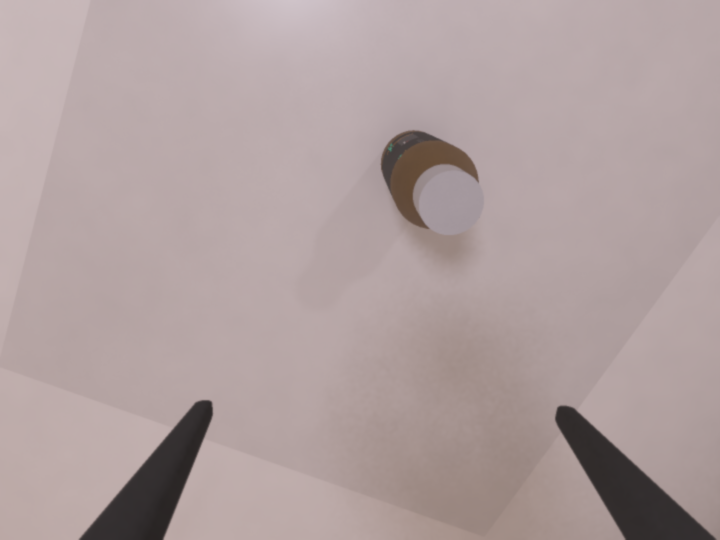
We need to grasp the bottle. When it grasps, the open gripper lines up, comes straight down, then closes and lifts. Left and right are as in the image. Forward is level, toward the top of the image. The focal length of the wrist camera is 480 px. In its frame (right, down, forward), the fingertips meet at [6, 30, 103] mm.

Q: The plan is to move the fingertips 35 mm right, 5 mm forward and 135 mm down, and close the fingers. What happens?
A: It slips out as the fingers close.

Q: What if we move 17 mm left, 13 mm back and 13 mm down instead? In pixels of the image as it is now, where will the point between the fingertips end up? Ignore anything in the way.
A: [315, 423]

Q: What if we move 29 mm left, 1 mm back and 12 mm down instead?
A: [262, 384]
